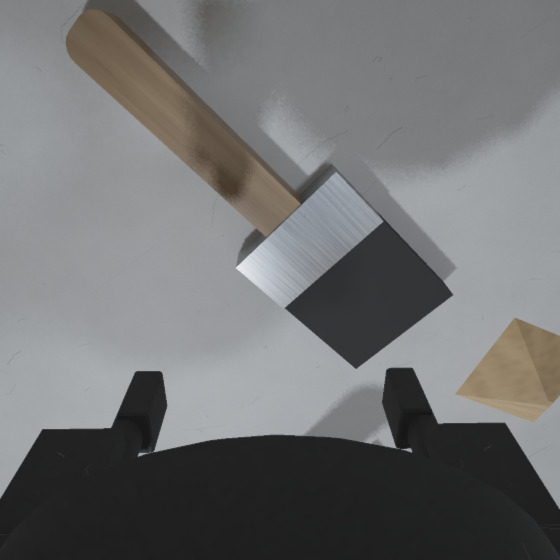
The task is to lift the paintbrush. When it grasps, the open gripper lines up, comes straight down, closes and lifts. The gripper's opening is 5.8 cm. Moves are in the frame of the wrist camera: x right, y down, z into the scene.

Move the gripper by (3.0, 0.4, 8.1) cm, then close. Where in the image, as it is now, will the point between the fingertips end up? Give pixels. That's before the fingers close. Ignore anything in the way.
(343, 352)

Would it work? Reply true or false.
false

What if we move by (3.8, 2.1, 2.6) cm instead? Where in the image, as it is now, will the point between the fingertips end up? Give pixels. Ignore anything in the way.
(394, 432)

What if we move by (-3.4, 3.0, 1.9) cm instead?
(163, 472)

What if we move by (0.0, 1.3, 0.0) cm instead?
(274, 435)
